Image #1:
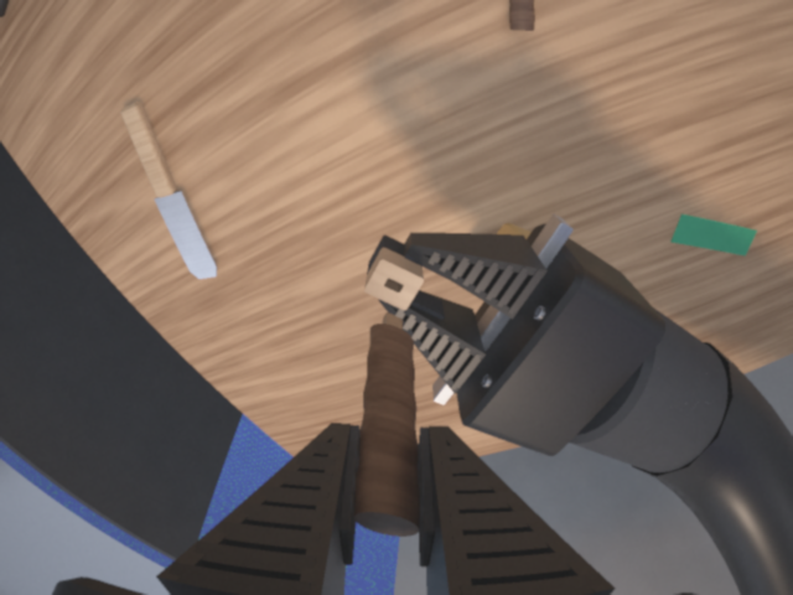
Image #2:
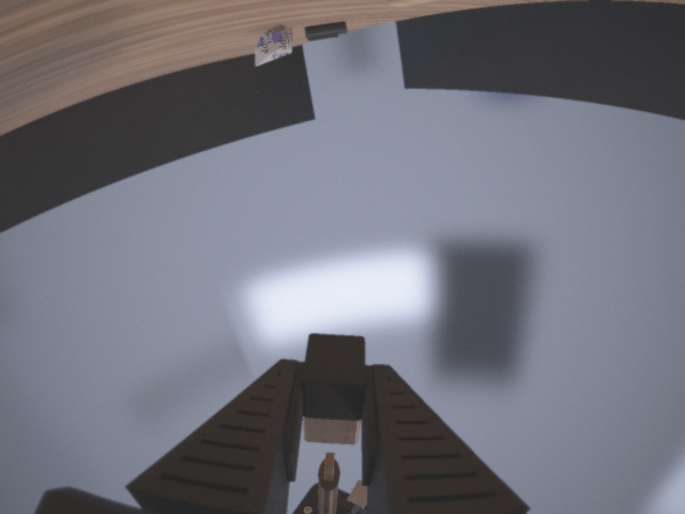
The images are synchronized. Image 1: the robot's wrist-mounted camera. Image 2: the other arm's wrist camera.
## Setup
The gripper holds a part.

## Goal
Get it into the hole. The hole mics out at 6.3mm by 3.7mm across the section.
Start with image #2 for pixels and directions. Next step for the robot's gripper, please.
It's lined up and straight, so slide it straight in.

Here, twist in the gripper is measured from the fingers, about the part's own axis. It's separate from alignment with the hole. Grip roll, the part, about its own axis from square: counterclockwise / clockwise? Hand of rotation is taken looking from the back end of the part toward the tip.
Clockwise
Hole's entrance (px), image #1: [393, 285]
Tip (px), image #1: [392, 319]
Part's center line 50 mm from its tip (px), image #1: [389, 443]
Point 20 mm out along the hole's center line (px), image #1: [393, 315]
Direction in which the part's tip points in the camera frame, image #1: [0.01, -0.48, 0.88]
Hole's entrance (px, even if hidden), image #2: [332, 418]
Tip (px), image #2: [329, 459]
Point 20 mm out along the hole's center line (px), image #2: [330, 456]
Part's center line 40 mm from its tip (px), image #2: [327, 508]
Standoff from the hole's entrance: 22.2 mm
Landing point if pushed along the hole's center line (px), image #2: [332, 418]
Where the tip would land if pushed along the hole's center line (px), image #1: [393, 285]
